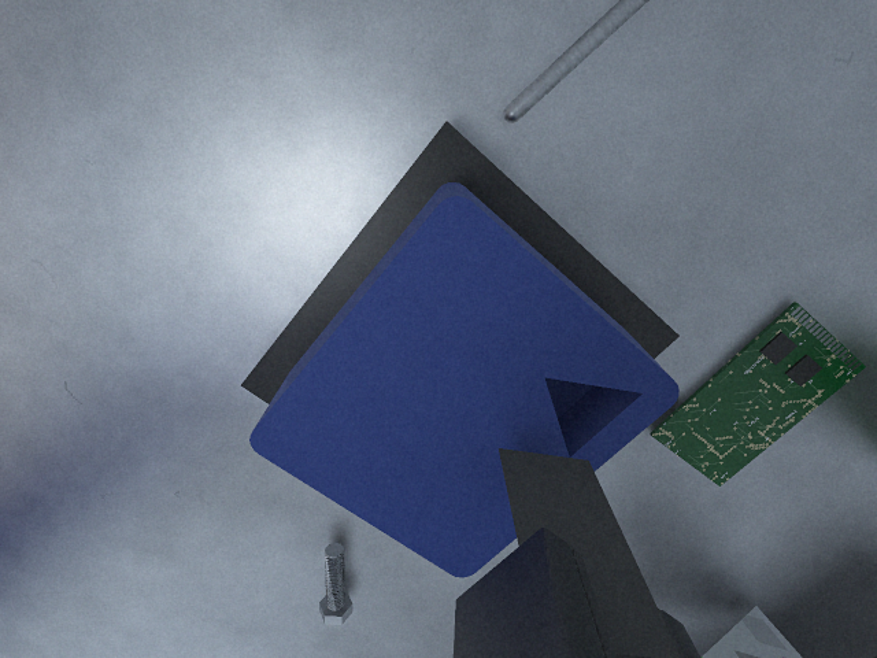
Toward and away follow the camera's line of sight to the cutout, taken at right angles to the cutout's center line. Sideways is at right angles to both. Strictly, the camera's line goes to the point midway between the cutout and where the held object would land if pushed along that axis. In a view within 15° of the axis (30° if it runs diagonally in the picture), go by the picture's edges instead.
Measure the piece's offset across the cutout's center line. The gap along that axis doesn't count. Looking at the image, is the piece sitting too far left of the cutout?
Yes
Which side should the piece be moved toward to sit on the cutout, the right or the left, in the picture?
right
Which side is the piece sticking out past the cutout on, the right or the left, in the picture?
left
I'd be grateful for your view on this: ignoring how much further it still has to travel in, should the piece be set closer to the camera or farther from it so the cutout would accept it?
closer
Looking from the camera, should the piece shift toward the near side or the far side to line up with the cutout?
Near side
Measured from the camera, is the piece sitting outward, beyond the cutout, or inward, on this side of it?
Outward
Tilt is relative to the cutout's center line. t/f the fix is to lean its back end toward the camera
true
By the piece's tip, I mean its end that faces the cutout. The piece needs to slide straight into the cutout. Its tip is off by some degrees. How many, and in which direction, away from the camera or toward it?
2.0 degrees, toward the camera.
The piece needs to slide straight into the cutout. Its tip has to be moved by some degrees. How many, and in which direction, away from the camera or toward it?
2.0 degrees, away from the camera.
